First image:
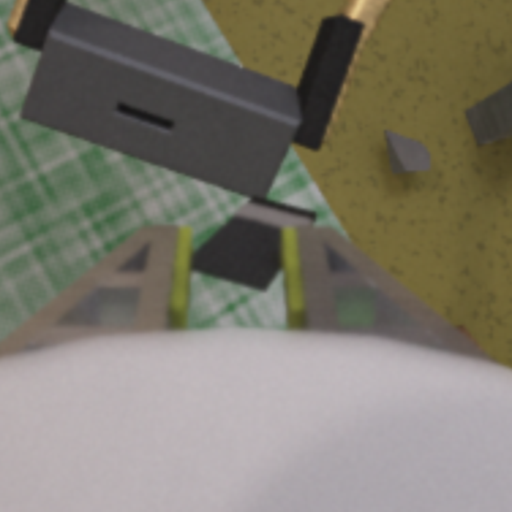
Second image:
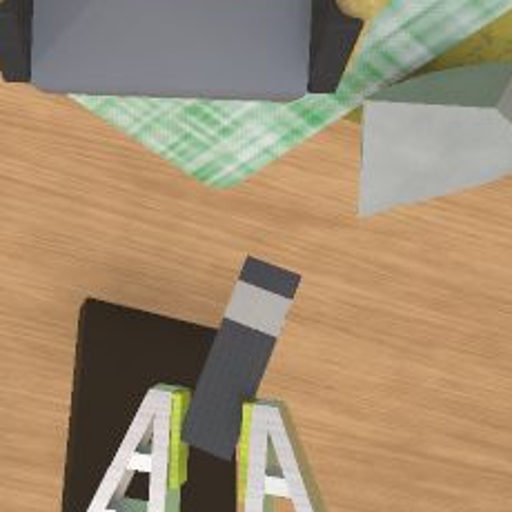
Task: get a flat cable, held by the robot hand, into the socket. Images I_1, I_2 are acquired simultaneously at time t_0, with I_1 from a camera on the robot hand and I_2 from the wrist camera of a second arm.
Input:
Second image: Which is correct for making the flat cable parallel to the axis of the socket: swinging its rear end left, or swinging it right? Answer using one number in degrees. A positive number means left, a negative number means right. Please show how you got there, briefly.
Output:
Tip at (274, 265)
20 mm back along its center line: (226, 389)
If it were straight, that would be at (267, 395)
The difference has a component of 42.3 px left
At about 6.68 px/mm, that's 42.3 / 6.68 = 6.3 mm
Its rear end leans asin(6.3 / 20) = 18° that way, so its tip points right
Final answer: -18
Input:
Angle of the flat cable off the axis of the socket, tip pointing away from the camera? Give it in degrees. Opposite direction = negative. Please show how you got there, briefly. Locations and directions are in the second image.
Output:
If it were straight, the flat cable would be seen about 96° from end-on
It's seen about 86° from end-on
Its rear end leans 96 - 86 = 10° towards the camera, so its tip points away from the camera
Final answer: 10
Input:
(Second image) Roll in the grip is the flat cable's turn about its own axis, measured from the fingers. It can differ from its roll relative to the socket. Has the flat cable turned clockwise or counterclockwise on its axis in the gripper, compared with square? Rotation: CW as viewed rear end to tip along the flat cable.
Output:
Clockwise
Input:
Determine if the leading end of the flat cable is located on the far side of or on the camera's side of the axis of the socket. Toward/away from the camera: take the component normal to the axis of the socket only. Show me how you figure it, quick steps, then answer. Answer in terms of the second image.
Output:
The second image: tip at (274, 265), socket at (151, 95)
The first image: tip at (284, 208), socket at (144, 117)
Let g be the gap along the axis, d the offset away from the second image's camera, and s the offset to the right in the second image
s ≈ 20.0 mm
In the second image it looks 24.8 mm out along the axis: 1.0 g + 0.05 d = 24.8
In the first image it looks 7.2 mm out along the axis: 0.4 g + 0.91 d + 0.07 s = 7.2
Solving: g = 25.0 mm, d = -4.6 mm
Final answer: Camera's side
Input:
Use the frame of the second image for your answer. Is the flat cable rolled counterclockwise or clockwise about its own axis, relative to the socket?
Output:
Counterclockwise
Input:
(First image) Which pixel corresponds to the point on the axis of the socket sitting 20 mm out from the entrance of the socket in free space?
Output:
(129, 176)
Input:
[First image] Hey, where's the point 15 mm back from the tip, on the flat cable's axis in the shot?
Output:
(258, 238)
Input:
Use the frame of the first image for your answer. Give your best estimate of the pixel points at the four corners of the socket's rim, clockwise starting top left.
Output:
(118, 103), (173, 123), (170, 132), (114, 112)
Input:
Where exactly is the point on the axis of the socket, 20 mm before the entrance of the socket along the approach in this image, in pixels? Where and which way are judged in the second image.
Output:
(145, 223)
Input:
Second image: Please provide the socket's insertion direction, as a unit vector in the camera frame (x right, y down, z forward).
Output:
[0.04, -1.00, -0.08]
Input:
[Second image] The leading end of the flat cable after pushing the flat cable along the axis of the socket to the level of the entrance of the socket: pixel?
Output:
(283, 98)
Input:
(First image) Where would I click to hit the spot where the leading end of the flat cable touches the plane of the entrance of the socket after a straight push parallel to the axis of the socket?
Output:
(277, 130)
